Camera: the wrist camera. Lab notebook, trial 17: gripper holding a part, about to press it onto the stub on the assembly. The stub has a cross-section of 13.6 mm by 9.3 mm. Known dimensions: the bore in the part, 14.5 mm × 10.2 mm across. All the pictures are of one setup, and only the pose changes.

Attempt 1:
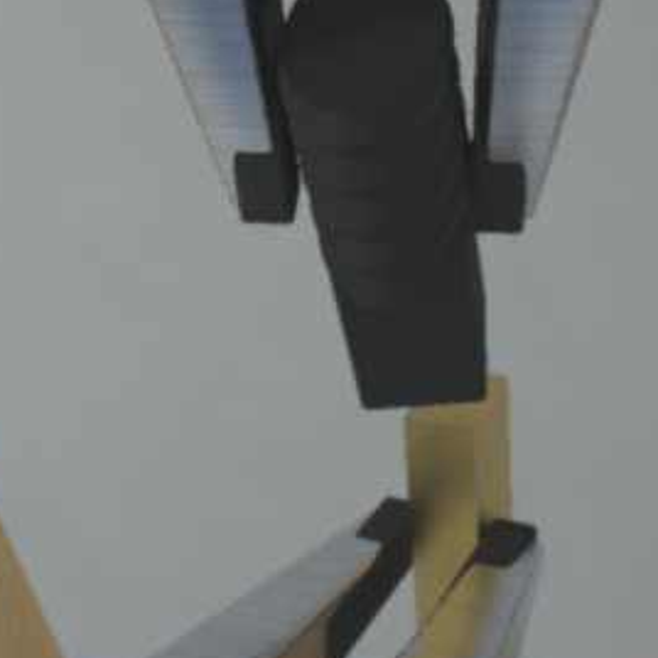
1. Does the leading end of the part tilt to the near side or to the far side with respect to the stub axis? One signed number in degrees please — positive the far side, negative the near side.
17

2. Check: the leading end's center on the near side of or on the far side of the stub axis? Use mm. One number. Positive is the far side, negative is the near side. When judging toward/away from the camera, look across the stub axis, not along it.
-2.0

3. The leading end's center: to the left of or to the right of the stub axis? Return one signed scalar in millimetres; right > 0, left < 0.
-3.6

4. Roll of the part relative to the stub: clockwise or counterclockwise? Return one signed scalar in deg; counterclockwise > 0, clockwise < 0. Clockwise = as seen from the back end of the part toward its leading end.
19

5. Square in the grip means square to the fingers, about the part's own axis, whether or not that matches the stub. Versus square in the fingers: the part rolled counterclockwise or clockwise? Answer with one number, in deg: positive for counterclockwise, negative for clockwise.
2
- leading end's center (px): (426, 349)
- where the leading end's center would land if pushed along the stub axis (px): (429, 405)

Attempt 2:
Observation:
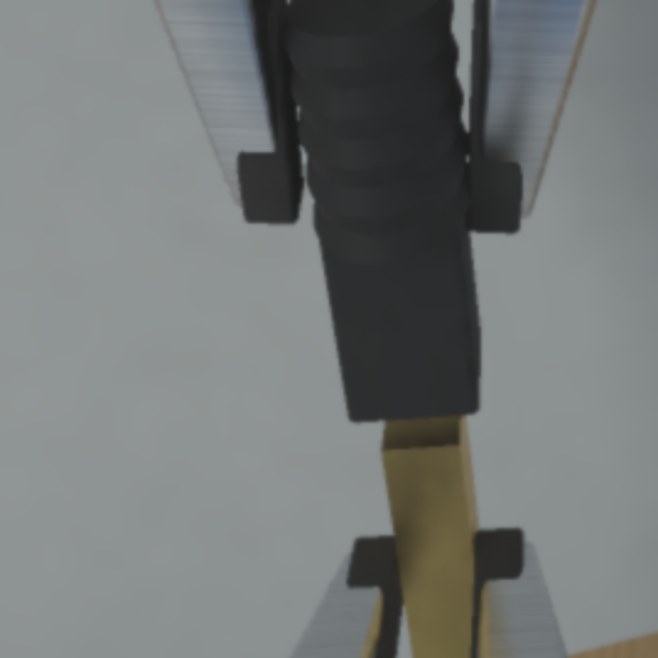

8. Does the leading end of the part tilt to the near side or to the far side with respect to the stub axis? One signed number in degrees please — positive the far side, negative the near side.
0

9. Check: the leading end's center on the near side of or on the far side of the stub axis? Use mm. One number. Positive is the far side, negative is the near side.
0.0

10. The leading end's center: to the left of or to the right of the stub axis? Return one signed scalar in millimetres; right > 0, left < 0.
0.1

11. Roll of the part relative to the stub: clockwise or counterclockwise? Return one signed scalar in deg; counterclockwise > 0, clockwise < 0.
0

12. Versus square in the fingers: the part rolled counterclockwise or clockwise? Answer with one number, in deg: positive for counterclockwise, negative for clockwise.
0
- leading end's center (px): (418, 375)
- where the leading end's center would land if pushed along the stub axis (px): (423, 415)

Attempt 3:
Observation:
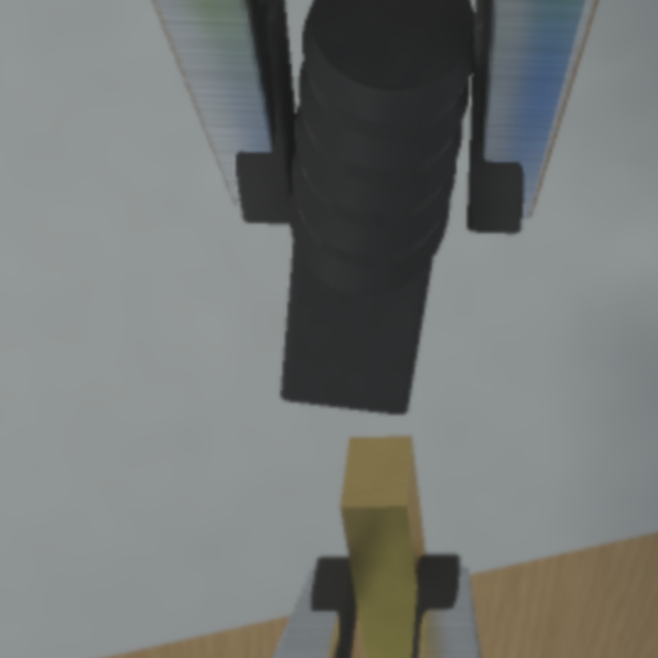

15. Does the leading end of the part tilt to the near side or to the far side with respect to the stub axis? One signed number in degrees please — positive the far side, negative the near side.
3

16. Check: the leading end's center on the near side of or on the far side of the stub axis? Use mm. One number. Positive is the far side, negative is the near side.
-9.3

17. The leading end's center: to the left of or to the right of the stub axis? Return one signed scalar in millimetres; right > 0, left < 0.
-1.2

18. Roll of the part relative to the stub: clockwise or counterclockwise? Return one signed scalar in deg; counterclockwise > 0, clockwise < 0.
0

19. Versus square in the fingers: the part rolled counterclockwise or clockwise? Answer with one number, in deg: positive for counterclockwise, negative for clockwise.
1
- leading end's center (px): (351, 355)
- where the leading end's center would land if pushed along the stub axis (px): (375, 521)
